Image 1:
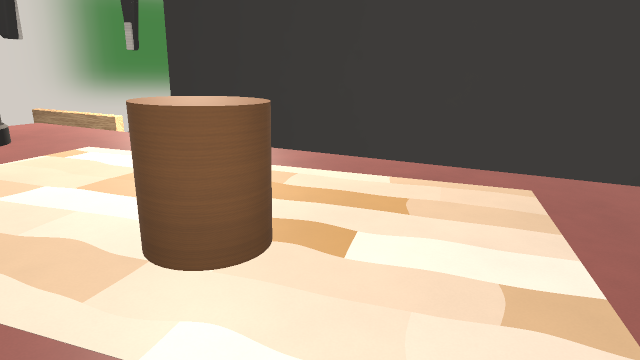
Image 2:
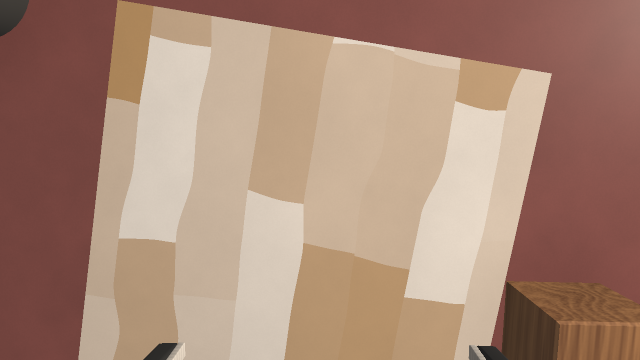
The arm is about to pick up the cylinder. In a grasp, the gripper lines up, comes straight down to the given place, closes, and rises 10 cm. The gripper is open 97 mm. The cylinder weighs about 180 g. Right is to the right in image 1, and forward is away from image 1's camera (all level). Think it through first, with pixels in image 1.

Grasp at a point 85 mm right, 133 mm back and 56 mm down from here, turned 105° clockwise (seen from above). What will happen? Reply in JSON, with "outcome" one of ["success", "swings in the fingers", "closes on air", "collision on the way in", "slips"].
Open fingertips: (42, 172) and (238, 207)
Their height above the table: 39 mm
Way in: clear.
Between the pads: nothing. They close 10 mm to the side of it.
Answer: {"outcome": "closes on air"}
